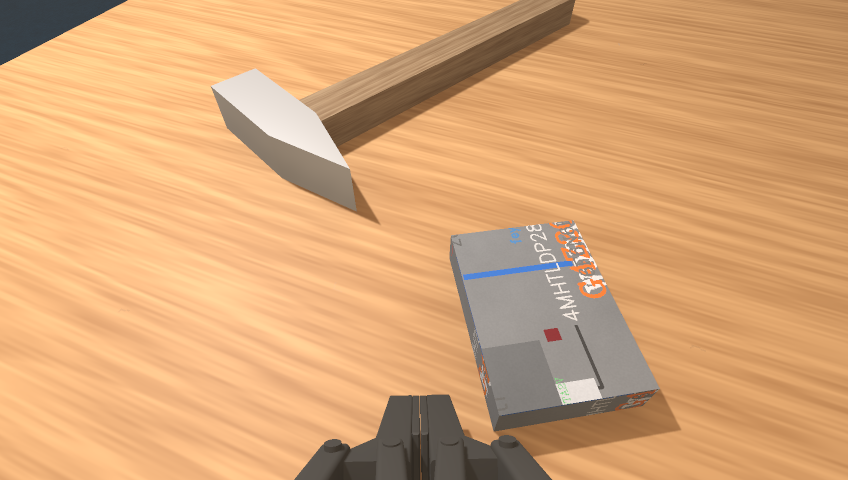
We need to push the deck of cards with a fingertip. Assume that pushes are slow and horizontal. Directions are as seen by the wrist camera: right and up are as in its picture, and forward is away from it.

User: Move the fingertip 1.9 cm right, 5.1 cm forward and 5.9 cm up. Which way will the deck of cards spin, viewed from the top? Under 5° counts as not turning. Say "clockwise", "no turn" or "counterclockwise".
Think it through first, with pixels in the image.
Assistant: The push goes from (420, 418) to (461, 249).
In the image, it goes mostly up.
The center of mass is at (538, 313).
The push's line passes left of the center of mass.
Pushing up, left of the center of mass, turns it clockwise.
Answer: clockwise

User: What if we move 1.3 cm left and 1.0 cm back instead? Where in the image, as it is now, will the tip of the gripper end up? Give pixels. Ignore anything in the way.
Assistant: (381, 431)
